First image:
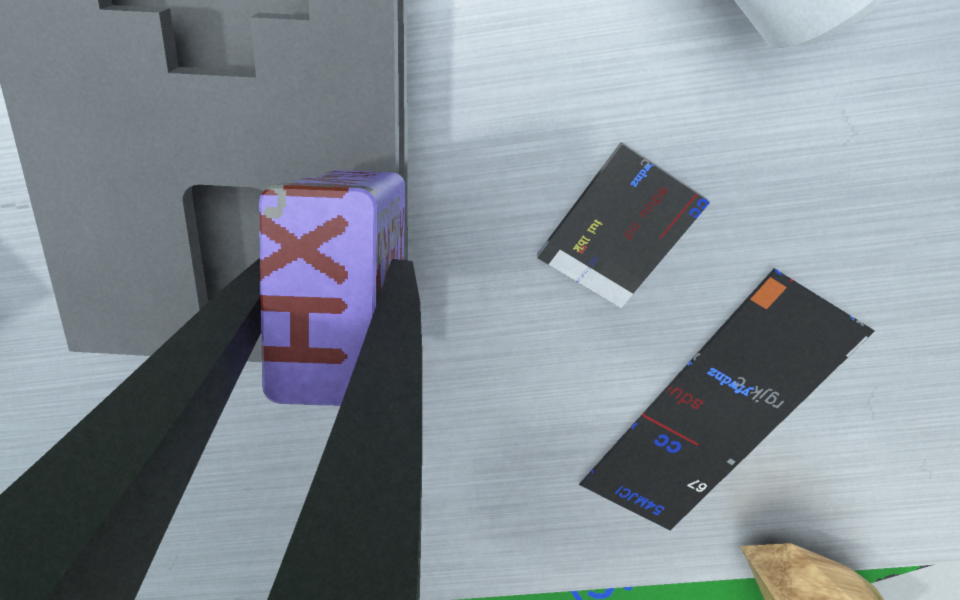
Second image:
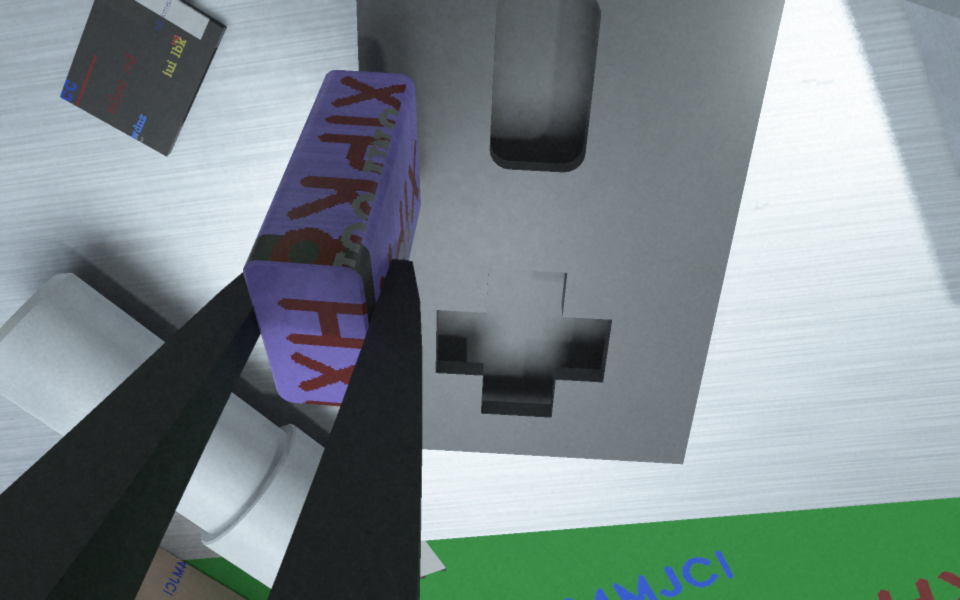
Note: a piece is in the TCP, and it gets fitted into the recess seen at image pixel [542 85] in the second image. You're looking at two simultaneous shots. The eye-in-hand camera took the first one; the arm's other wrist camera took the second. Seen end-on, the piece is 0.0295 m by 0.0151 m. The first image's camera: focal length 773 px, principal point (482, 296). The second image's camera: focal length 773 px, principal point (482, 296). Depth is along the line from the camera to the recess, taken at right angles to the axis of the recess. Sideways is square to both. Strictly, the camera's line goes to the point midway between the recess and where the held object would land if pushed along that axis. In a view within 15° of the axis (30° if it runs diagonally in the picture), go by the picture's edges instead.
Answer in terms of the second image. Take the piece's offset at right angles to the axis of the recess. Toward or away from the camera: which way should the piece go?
Toward the camera
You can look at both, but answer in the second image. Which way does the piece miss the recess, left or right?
left
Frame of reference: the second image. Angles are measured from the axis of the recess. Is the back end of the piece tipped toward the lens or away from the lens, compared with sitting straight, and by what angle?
Away from the lens, 17.6°
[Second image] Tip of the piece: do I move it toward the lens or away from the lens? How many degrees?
Away from the lens, 17.6°
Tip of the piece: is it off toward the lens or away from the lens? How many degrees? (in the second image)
Toward the lens, 17.6°
